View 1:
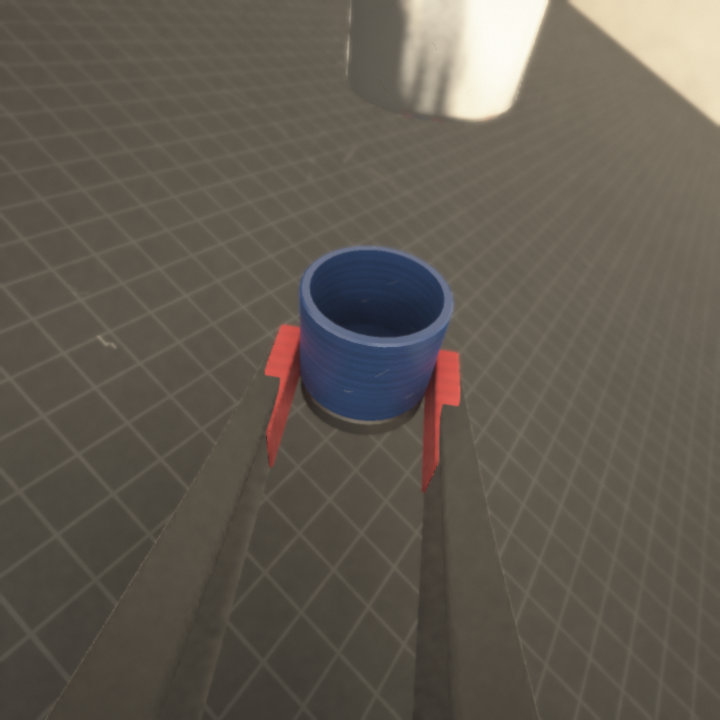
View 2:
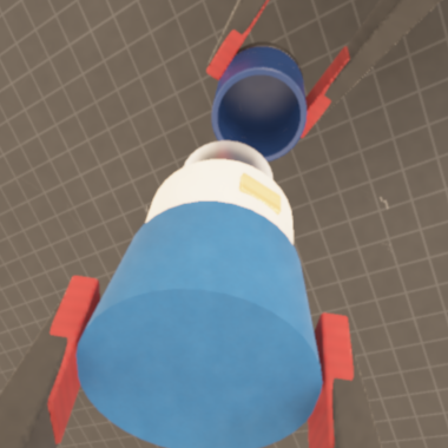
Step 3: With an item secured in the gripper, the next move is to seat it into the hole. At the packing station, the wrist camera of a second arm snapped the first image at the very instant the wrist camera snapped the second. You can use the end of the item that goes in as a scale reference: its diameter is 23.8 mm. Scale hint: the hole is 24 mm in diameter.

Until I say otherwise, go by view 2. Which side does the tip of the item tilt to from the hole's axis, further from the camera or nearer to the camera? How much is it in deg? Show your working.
If it were straight, the item would be seen about 28° from end-on
It's seen about 28° from end-on
Its tail end leans 28 - 28 = 0°
Answer: 0 degrees
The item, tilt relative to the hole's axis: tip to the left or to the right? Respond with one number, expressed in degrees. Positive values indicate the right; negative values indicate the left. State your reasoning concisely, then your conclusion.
Tip at (226, 184)
50 mm back along its center line: (207, 314)
If it were straight, that would be at (207, 312)
The difference has a component of 0.2 px to the left
At about 5.42 px/mm, that's 0.2 / 5.42 = 0.0 mm
Its tail end leans asin(0.0 / 50) = 0° that way
Answer: 0
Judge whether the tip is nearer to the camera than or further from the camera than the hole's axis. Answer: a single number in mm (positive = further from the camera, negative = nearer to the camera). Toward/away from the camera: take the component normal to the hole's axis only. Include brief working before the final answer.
View 2: tip at (226, 184), hole at (258, 118)
View 1: tip at (429, 91), hole at (377, 289)
Let g be the gap along the axis, d the offset away from view 2's camera, and s the offset to the right in view 2
s ≈ -6.6 mm
In view 2 it looks 15.8 mm out along the axis: 0.35 g + 0.93 d + 0.05 s = 15.8
In view 1 it looks 28.2 mm out along the axis: 0.78 g + 0.55 d - 0.3 s = 28.2
Solving: g = 29.1 mm, d = 6.4 mm
Answer: 6.4
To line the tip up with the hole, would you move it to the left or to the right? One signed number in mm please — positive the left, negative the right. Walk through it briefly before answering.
Tip at (226, 184), hole at (258, 118)
Gap along the axis ≈ 29.1 mm
Pushed straight in, it lands at (233, 137)
Its miss has a component of 22.6 px to the left
Scale that way ≈ 3.42 px/mm
Offset = 22.6 / 3.42 = 6.6 mm
Answer: -6.6
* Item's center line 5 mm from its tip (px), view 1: (437, 49)
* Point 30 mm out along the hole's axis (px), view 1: (407, 102)
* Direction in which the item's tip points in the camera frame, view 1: [-0.09, 0.67, 0.74]
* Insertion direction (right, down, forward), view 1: [-0.10, 0.66, 0.74]
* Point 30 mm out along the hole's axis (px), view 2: (255, 164)
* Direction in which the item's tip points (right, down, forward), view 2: [0.11, -0.67, 0.73]
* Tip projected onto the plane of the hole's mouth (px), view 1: (396, 262)
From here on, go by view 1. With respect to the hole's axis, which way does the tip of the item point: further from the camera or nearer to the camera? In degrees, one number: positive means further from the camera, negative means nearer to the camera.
0
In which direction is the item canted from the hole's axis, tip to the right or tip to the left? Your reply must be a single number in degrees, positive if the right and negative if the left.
0
